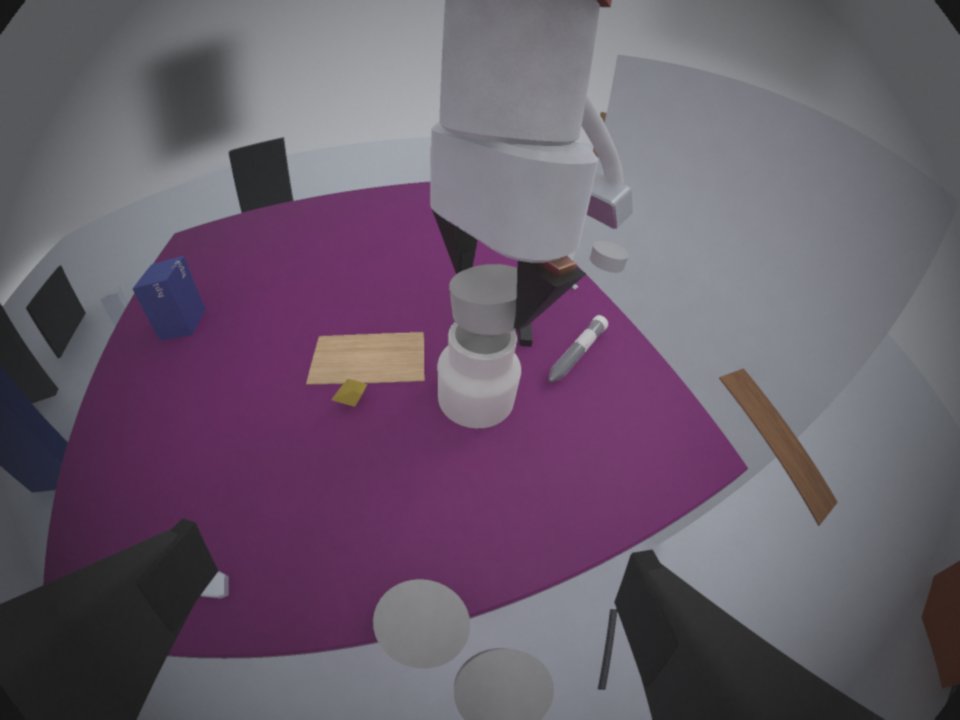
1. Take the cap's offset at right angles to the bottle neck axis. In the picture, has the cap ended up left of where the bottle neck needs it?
No
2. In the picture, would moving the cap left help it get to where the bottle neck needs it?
Yes
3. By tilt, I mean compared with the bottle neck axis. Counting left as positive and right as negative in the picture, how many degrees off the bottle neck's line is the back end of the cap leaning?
8.1°
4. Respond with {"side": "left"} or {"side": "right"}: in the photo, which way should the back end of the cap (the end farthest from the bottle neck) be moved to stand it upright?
{"side": "right"}
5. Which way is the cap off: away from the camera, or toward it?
away
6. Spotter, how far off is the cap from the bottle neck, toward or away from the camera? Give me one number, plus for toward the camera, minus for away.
-4 mm
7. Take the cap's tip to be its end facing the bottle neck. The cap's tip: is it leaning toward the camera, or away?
toward
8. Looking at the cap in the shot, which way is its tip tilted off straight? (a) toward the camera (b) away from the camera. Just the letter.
a
